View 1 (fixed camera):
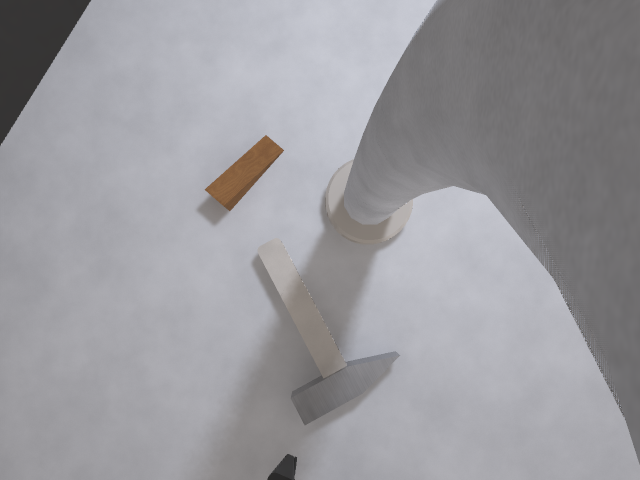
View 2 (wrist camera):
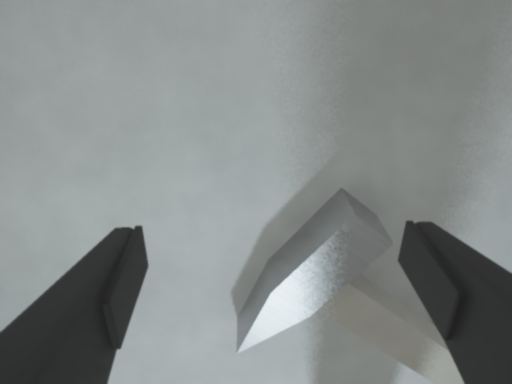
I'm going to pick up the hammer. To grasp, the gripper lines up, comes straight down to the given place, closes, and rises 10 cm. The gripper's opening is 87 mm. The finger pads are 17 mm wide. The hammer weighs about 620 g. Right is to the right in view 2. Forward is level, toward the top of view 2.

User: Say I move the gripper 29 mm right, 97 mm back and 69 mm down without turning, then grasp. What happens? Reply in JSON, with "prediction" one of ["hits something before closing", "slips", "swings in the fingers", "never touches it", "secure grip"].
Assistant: {"prediction": "hits something before closing"}

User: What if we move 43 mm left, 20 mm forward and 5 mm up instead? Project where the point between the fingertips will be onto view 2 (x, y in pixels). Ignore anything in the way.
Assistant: (133, 200)

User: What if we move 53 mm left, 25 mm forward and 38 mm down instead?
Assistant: (133, 138)
